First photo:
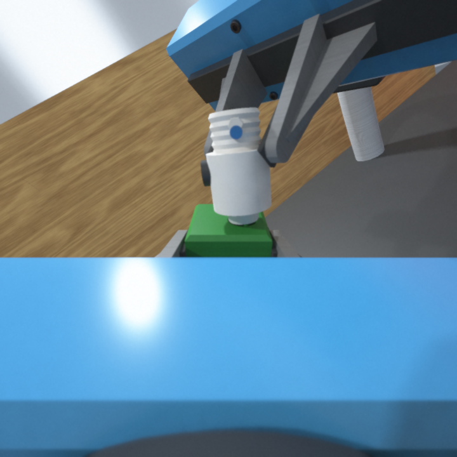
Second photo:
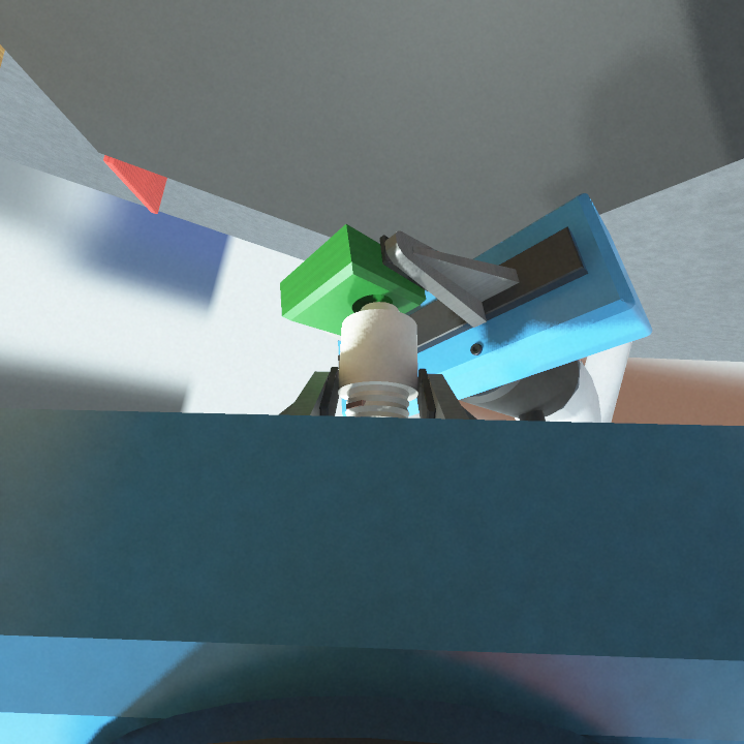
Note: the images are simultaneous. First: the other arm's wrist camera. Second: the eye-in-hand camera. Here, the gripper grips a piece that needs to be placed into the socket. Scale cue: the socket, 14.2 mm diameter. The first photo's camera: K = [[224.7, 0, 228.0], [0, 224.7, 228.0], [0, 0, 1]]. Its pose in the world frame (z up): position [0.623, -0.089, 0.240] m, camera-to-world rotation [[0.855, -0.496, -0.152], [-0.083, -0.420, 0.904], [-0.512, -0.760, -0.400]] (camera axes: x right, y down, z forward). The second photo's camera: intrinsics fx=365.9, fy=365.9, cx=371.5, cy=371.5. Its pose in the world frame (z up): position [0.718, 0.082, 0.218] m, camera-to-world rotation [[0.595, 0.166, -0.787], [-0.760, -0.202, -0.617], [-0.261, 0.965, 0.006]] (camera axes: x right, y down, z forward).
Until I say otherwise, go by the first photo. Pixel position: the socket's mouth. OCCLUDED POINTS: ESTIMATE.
(242, 219)

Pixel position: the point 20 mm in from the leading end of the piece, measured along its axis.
(239, 175)

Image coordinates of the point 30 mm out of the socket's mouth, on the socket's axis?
(244, 153)

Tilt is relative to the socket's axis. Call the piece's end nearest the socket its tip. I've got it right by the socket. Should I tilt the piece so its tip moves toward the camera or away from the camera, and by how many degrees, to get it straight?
Tip away from the camera, 6°

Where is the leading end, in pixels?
(243, 219)

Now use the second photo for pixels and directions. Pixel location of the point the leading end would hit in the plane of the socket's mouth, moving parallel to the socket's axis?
(379, 307)

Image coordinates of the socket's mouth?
(372, 305)

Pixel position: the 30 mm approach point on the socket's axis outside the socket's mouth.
(385, 388)

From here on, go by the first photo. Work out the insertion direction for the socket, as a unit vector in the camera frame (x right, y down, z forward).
[0.00, 0.87, 0.49]

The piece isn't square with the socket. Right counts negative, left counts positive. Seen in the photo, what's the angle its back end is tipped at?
7°

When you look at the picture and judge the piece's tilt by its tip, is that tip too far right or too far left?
The tip is too far right.

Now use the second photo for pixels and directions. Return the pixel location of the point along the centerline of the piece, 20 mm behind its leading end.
(378, 365)

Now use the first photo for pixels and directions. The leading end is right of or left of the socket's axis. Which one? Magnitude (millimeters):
1 mm right

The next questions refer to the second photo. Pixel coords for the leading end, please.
(379, 312)

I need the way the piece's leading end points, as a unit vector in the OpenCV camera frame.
[0.03, -0.94, 0.35]

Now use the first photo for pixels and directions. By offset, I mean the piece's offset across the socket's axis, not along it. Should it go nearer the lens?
No

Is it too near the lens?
Yes

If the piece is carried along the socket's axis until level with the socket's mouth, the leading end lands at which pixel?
(243, 222)
